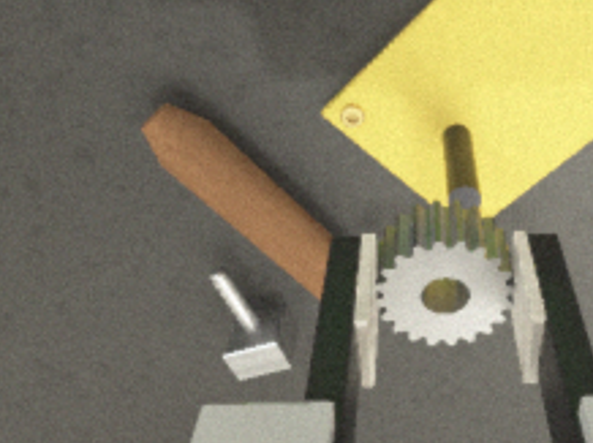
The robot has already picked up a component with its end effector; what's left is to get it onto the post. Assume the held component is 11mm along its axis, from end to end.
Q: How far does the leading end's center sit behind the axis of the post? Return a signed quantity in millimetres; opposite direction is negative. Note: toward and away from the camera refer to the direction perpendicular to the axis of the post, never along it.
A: -5.5

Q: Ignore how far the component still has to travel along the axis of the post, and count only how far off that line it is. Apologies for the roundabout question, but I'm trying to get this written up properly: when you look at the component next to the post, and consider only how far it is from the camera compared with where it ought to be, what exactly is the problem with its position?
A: It's too close to the camera
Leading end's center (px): (442, 252)
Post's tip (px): (464, 201)
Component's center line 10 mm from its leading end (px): (445, 291)
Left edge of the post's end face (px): (447, 202)
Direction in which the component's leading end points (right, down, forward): [-0.02, -0.56, 0.83]
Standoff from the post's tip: 23.1 mm
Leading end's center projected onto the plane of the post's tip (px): (438, 181)
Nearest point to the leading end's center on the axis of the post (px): (473, 273)
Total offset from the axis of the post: 7.5 mm
